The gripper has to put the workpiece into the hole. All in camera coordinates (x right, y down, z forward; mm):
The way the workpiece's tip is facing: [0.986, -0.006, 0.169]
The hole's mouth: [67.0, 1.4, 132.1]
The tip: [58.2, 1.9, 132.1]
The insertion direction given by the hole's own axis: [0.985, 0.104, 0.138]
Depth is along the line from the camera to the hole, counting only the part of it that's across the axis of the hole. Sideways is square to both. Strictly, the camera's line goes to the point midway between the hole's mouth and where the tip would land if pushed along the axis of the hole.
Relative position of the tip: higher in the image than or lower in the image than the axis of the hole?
Lower
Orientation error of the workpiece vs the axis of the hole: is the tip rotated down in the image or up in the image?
Up
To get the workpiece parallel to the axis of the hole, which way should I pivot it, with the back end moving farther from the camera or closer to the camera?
Farther
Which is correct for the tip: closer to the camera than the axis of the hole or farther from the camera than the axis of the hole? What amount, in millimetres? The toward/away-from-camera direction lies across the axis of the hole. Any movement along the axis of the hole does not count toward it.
Farther, 1 mm
